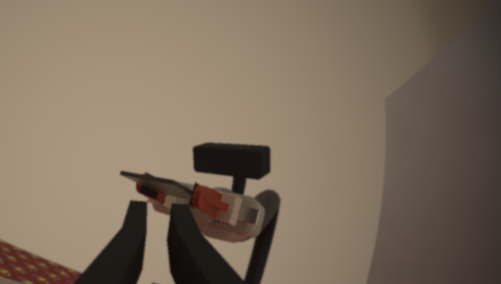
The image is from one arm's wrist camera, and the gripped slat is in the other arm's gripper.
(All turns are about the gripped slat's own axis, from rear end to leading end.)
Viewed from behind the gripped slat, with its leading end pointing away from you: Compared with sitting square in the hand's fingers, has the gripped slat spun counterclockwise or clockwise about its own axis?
clockwise
